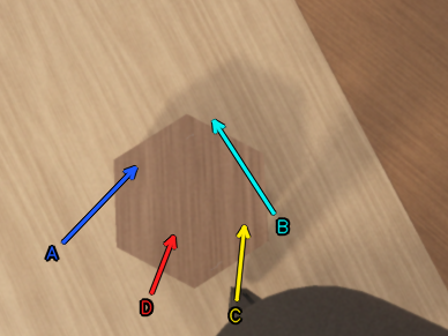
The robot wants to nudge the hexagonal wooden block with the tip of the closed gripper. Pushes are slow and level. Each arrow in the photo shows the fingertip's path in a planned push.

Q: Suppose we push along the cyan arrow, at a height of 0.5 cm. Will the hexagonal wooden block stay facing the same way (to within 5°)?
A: No.

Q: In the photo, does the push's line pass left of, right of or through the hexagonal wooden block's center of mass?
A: Right of it

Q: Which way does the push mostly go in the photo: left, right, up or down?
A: up

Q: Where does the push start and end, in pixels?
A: From (273, 213) to (214, 121)
